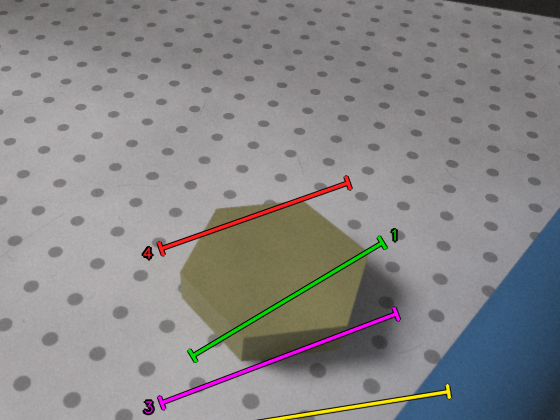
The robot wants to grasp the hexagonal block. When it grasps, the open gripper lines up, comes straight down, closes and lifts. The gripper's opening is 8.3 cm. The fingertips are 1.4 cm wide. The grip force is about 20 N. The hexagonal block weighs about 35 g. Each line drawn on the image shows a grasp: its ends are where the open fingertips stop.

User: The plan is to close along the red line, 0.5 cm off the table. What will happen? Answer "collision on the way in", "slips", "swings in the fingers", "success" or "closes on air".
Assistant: slips
